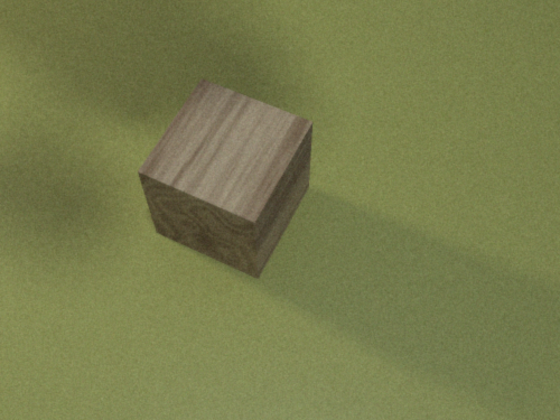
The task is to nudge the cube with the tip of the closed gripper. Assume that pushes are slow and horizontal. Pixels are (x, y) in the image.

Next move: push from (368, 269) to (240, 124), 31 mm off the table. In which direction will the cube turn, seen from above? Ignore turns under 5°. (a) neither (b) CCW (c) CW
b
